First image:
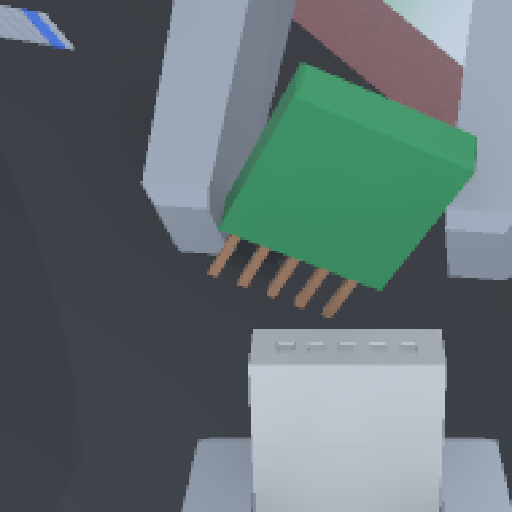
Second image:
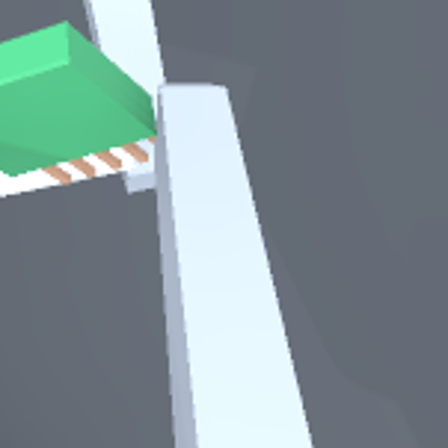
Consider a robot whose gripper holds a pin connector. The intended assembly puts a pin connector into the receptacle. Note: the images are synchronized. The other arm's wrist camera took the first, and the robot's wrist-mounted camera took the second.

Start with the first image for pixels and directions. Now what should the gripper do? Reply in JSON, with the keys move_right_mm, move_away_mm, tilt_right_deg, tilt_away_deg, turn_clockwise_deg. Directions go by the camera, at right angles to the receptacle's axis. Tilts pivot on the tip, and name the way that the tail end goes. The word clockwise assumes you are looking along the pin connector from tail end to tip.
{"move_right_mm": 6.2, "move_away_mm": -2.7, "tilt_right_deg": -23, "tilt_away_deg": 26, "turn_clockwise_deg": -2}

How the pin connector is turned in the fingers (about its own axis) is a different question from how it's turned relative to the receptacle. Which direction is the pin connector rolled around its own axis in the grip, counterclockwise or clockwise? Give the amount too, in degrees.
counterclockwise, 4.3°
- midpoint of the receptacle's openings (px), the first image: (347, 346)
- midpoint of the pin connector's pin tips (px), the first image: (270, 293)
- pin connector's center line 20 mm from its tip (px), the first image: (373, 140)
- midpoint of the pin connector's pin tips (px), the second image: (118, 165)
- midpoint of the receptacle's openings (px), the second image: (42, 153)
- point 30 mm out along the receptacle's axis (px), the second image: (40, 141)
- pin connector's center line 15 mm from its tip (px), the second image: (35, 103)
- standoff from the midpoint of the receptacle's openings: 4 mm
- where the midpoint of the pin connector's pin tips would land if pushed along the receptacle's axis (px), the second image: (116, 166)
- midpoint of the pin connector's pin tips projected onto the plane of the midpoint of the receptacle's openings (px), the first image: (272, 331)
